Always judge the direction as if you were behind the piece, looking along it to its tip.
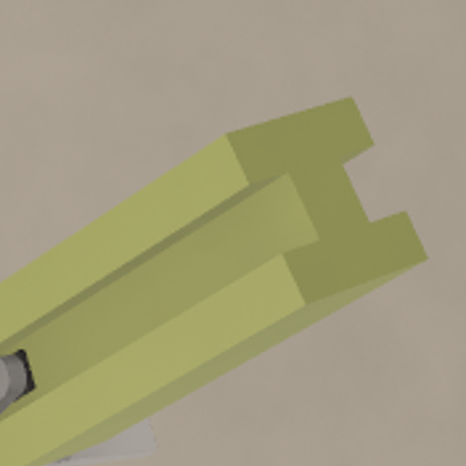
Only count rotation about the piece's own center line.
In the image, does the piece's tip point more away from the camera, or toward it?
toward

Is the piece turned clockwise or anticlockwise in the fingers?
clockwise
